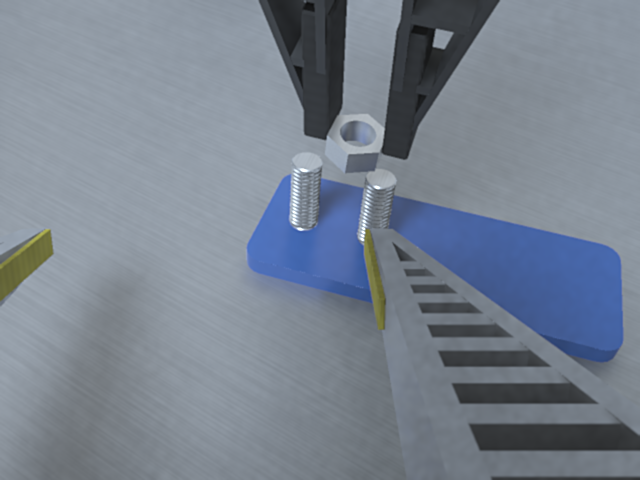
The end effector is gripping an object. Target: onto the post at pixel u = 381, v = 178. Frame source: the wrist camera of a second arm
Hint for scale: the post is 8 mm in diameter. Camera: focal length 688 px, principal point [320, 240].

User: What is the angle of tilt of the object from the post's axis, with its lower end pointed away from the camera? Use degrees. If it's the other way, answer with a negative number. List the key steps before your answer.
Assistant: If it were straight, the object would be seen about 53° from end-on
It's seen about 44° from end-on
Its upper end leans 53 - 44 = 9° closer to the camera, so its lower end points farther from the camera
Answer: 9

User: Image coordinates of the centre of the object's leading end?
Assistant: [354, 153]

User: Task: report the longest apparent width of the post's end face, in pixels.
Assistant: 31

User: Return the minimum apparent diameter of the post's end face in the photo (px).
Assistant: 19

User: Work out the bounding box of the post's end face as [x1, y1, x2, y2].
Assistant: [365, 168, 396, 188]

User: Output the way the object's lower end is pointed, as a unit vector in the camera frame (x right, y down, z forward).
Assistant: [-0.09, 0.59, 0.80]

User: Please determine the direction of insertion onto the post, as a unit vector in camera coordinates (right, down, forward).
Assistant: [-0.06, 0.71, 0.70]

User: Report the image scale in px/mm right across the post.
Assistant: 4.0

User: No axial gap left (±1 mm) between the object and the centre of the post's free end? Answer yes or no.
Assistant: no

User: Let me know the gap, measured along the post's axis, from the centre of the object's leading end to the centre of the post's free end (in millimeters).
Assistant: 6.1

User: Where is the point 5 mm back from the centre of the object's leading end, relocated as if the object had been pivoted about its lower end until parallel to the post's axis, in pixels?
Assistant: [356, 136]

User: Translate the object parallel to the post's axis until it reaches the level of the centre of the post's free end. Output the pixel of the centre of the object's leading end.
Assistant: [352, 173]
